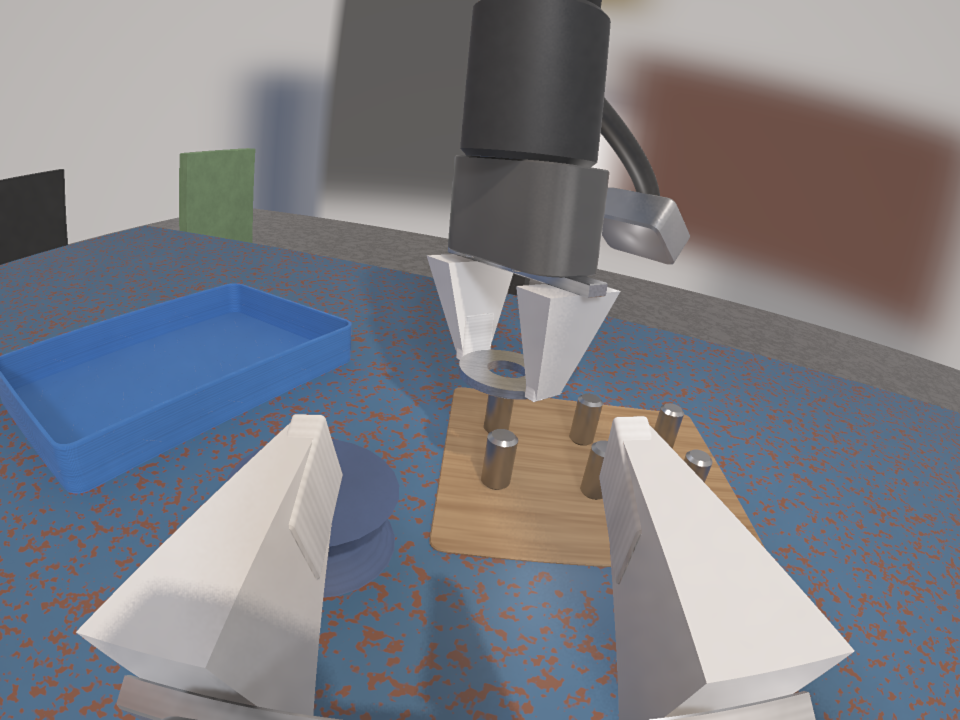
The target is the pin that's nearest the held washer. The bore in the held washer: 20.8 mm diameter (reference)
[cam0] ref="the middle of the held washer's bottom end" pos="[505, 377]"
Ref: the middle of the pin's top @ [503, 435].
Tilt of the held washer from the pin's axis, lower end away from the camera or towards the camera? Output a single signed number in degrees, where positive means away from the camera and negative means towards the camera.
-1
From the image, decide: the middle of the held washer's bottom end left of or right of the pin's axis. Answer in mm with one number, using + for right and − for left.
-4.0
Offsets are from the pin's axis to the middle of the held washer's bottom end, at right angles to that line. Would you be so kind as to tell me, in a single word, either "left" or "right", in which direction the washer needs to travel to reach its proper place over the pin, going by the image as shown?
right
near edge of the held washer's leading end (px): [501, 398]
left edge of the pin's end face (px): [491, 433]
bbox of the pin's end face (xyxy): [491, 428, 515, 441]
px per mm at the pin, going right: 1.8
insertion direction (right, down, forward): [-0.13, 0.91, 0.40]
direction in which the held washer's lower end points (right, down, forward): [-0.14, 0.91, 0.39]
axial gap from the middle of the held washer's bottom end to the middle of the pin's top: 34.8 mm
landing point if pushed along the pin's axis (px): [496, 434]
